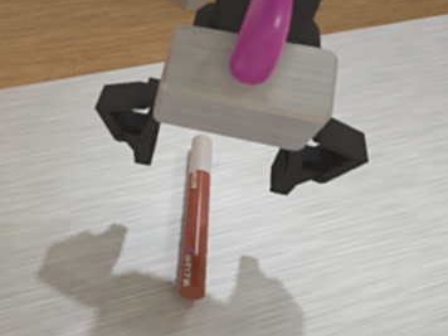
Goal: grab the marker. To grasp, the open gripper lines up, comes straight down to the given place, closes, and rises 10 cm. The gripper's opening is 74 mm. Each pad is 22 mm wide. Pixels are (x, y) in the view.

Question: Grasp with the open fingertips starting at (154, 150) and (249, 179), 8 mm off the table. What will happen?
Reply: It's held firmly, and lifts cleanly.
